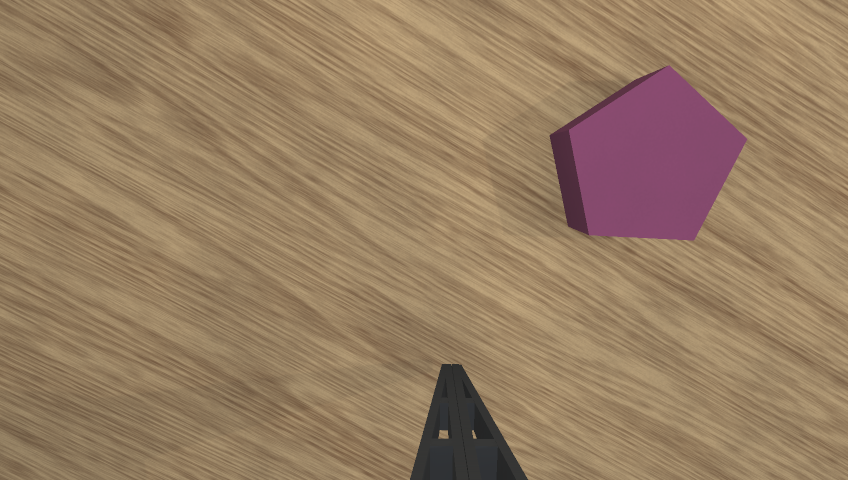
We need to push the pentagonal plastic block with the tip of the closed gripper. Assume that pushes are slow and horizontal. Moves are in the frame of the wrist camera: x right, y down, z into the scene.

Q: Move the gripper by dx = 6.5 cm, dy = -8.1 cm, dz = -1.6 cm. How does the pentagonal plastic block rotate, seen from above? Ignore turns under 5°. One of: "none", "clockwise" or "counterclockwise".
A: none

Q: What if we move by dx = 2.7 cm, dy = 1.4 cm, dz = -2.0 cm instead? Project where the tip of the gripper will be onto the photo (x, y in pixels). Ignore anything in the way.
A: (533, 429)

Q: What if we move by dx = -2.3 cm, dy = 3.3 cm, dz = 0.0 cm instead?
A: (395, 452)
